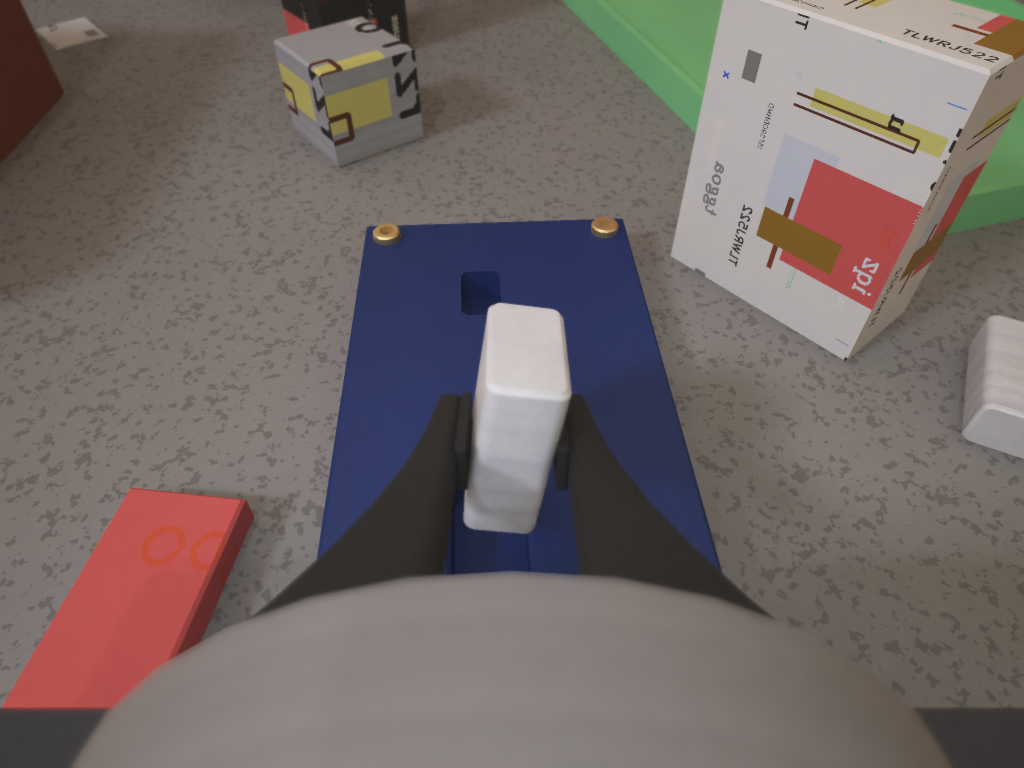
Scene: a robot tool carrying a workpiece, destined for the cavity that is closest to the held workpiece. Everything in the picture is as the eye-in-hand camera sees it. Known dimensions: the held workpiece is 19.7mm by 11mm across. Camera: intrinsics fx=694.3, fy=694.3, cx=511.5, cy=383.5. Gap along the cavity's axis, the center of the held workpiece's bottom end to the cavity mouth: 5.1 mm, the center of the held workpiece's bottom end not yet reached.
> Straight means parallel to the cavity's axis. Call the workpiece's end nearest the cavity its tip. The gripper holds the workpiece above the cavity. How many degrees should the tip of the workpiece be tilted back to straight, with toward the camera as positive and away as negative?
-6°
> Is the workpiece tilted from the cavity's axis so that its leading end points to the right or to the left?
Left
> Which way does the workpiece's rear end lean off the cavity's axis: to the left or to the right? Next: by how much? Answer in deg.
Right, 9°
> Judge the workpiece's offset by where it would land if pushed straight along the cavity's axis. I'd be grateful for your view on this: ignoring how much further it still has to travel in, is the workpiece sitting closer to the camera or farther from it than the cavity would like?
farther
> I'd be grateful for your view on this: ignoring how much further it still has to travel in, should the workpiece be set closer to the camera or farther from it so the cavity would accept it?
closer
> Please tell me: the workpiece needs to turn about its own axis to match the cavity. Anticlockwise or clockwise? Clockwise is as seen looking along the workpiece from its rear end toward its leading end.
Anticlockwise
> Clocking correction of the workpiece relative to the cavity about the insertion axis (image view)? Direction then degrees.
CCW 3 deg
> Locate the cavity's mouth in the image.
(489, 525)
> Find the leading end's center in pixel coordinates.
(499, 484)
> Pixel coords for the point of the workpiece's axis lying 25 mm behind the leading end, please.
(523, 366)
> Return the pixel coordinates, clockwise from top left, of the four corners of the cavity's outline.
(451, 474), (523, 471), (531, 583), (451, 587)
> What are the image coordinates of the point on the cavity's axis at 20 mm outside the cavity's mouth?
(485, 451)
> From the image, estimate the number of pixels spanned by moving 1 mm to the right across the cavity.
6.2
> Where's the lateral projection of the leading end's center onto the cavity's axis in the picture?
(488, 508)
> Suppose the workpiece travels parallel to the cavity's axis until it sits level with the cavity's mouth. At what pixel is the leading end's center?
(499, 501)
